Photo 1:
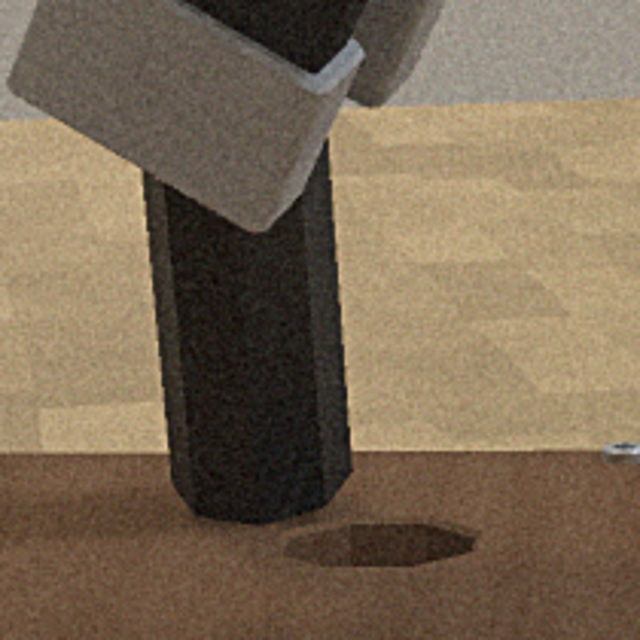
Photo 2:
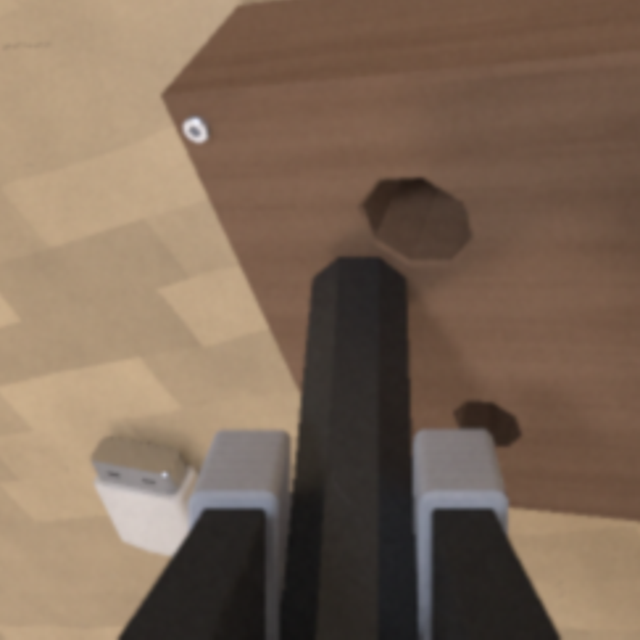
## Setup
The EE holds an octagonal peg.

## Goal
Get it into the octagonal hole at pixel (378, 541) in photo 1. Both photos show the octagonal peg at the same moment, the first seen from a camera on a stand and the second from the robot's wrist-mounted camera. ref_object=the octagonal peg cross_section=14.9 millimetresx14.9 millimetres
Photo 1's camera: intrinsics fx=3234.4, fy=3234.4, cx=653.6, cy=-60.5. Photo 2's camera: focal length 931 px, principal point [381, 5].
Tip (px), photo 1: [262, 478]
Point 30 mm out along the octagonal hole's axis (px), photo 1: [373, 192]
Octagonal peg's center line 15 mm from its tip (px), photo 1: [249, 329]
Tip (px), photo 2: [359, 292]
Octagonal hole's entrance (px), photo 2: [415, 223]
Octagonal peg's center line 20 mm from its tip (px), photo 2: [356, 396]
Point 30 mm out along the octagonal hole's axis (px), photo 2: [350, 388]
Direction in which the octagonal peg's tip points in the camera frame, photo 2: [0.00, -0.44, 0.90]
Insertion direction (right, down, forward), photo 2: [0.30, -0.49, 0.82]
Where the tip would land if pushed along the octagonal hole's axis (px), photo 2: [364, 280]
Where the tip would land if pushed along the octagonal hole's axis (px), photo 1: [263, 506]
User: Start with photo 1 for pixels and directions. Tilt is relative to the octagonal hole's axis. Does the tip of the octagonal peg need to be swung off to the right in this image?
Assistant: No.
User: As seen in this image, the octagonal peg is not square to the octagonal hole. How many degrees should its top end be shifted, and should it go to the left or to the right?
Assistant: 3 degrees, to the right
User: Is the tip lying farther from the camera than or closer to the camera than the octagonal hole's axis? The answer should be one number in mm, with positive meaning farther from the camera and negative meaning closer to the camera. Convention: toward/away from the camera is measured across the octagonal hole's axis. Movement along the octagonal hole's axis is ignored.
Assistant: 13.7
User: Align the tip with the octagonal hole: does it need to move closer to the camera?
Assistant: Yes
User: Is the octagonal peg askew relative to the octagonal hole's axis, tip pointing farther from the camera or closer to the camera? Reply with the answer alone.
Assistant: Farther
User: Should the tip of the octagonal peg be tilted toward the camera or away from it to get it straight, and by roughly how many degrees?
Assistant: Toward the camera, 18°
